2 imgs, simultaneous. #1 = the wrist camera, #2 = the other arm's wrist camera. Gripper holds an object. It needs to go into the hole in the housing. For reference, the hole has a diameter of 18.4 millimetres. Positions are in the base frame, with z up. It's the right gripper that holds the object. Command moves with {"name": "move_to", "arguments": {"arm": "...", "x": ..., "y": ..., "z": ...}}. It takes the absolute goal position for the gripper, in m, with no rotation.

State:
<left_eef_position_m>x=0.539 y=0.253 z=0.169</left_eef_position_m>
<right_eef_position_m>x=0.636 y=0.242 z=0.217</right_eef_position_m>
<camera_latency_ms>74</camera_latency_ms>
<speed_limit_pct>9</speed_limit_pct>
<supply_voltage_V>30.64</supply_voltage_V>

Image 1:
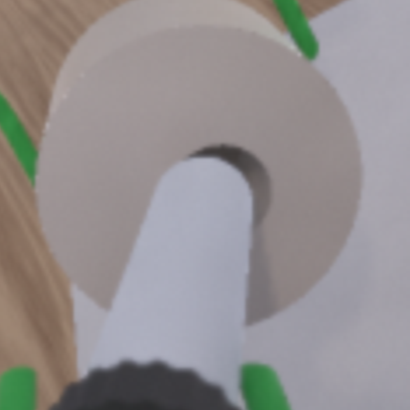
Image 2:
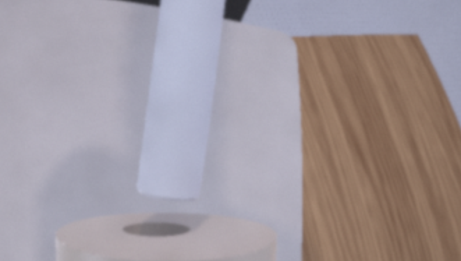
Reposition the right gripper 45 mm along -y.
{"name": "move_to", "arguments": {"arm": "right", "x": 0.636, "y": 0.197, "z": 0.217}}
